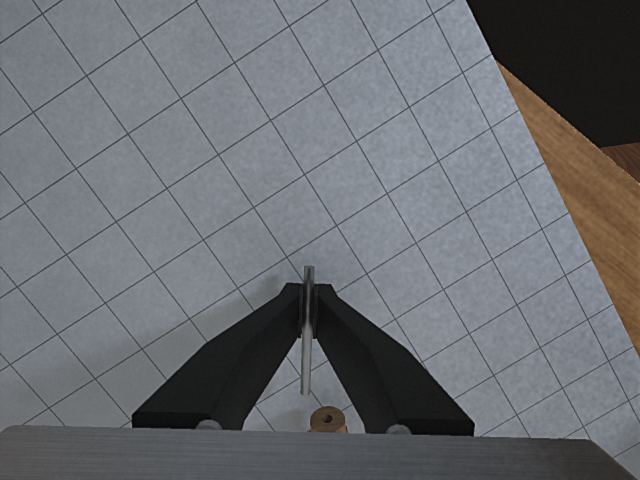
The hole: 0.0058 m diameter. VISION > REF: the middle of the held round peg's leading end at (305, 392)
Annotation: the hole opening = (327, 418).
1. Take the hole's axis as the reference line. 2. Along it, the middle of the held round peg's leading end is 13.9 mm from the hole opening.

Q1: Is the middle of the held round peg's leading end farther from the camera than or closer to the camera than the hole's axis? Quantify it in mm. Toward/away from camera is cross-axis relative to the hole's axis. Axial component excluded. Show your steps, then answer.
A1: Tip at (305, 392), hole at (327, 418)
Gap along the axis ≈ 13.9 mm
Pushed straight in, it lands at (307, 414)
Its miss has a component of 6.6 px farther from the camera
Scale that way ≈ 1.42 px/mm
Offset = 6.6 / 1.42 = 4.6 mm
Final answer: farther, 4.6 mm

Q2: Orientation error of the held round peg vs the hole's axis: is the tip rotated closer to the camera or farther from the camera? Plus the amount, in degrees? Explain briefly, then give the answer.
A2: Tip at (305, 392)
50 mm back along its center line: (308, 304)
If it were straight, that would be at (295, 305)
The difference has a component of 0.8 px farther from the camera
At about 0.74 px/mm, that's 0.8 / 0.74 = 1.1 mm
Its back end leans asin(1.1 / 50) = 1° that way, so its tip points closer to the camera
Final answer: closer, 1 deg

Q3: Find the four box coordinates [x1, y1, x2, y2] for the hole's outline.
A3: [322, 414, 332, 423]

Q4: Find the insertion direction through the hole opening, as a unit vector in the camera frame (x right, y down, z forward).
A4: [0.10, 0.98, 0.14]
